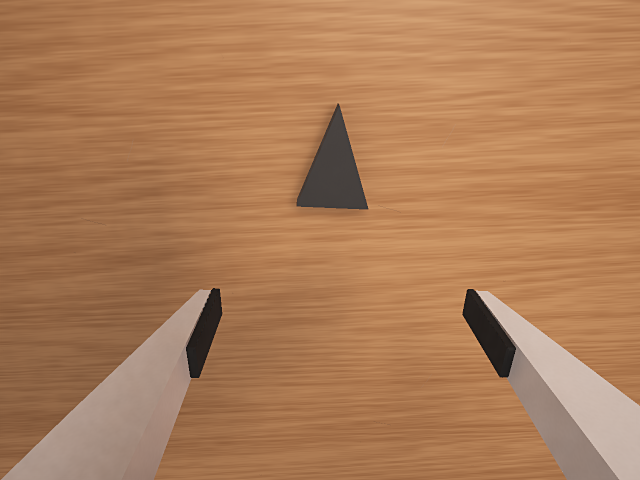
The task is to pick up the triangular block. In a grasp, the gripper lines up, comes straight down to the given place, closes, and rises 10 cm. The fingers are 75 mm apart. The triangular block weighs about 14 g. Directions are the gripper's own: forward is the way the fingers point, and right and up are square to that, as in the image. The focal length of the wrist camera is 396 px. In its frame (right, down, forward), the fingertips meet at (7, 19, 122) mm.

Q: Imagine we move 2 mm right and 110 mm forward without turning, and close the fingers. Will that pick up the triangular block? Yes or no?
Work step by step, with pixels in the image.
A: Open fingertips: (267, 194) and (400, 195)
Their height above the table: 9 mm
Way in: clear.
The fingers overlap it by 5 mm from their tips.
Width at the pads: 38 mm
Once gripped, the pads press on it about 20° from head-on.
Weight: about 14 g
Center of mass: (334, 172), 12 mm horizontally from the middle of where it's gripped
The pads can hold that.
Answer: Yes

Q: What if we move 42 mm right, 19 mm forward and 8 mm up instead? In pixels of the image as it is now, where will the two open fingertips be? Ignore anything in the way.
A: (353, 251) and (567, 252)

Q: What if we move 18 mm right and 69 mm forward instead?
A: (290, 220) and (450, 221)

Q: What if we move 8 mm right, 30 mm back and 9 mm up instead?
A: (225, 337) and (548, 337)

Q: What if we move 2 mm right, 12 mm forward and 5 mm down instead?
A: (235, 292) and (454, 293)
